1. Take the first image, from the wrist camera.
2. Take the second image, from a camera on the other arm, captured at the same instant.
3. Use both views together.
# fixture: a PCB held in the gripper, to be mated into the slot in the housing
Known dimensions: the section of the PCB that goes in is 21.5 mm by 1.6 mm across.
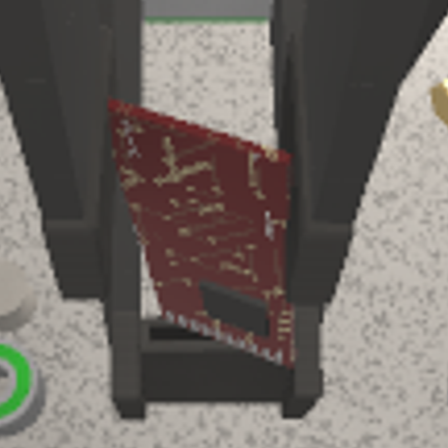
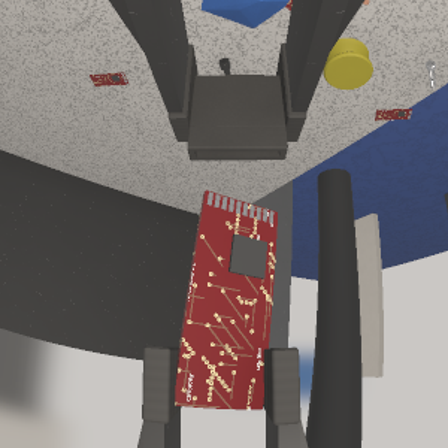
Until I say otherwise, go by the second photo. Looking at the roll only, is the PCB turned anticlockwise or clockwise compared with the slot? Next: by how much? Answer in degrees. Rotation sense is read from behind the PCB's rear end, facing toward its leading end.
25.8 degrees clockwise

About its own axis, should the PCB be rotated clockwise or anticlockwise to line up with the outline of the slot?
anticlockwise

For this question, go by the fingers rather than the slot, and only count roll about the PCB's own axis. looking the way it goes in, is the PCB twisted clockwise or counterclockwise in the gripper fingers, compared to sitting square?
clockwise

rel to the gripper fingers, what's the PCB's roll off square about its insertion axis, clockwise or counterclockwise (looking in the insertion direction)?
clockwise

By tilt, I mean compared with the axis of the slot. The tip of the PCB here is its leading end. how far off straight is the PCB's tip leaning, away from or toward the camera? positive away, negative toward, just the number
+1.7°

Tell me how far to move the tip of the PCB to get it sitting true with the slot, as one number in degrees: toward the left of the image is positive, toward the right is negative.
6.2°

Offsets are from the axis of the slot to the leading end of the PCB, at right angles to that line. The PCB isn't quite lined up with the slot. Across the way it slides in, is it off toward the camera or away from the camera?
away

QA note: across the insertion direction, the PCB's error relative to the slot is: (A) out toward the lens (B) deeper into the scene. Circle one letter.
B
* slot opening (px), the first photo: x=217, y=332
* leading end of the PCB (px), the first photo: x=228, y=339
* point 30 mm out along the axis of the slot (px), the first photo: x=223, y=246
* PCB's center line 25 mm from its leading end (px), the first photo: x=214, y=259
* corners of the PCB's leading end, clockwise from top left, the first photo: x=167, y=310, x=295, y=359, x=291, y=368, x=163, y=319
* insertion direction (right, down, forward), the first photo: [-0.02, 0.36, 0.93]
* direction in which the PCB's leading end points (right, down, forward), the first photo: [0.09, 0.38, 0.92]
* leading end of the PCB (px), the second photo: x=242, y=202
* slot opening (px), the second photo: x=237, y=154
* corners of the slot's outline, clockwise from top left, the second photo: x=194, y=151, x=280, y=151, x=279, y=157, x=196, y=157
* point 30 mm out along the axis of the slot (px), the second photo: x=238, y=265
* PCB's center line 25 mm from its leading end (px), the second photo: x=231, y=295
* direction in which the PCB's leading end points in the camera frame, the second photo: [0.10, -0.83, 0.54]
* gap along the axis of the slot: 11.4 mm
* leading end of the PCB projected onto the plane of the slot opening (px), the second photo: x=241, y=165
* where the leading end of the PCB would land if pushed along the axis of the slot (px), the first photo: x=225, y=366
